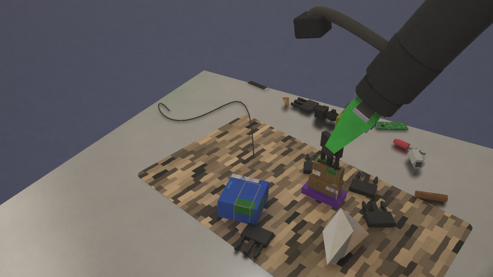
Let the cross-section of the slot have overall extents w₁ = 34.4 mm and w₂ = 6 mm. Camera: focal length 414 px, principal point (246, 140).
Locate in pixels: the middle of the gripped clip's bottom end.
(329, 163)
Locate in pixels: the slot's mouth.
(328, 164)
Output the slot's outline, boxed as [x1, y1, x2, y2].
[316, 159, 341, 170]
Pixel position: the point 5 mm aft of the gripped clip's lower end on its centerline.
(329, 160)
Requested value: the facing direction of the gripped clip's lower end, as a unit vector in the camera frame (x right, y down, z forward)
[0.01, 0.81, 0.59]
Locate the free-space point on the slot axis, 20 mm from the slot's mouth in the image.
(330, 153)
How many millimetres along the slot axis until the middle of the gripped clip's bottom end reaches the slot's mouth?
0.3 mm
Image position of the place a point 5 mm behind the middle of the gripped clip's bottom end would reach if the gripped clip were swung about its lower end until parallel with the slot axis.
(329, 160)
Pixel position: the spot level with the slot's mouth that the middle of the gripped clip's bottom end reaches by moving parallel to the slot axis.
(329, 163)
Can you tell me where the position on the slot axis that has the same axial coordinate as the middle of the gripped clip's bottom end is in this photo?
(328, 164)
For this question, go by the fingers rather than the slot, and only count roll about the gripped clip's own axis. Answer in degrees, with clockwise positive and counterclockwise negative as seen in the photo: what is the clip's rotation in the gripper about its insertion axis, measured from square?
+23°
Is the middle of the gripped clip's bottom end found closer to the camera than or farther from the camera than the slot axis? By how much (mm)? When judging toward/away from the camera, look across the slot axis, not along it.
Unclear from this view: somewhere between 2.0 mm closer and 9.0 mm farther. A closer look or another angle would help.
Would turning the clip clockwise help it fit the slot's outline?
No.
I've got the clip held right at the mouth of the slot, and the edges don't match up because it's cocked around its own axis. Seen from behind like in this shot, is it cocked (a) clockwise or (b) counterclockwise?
a
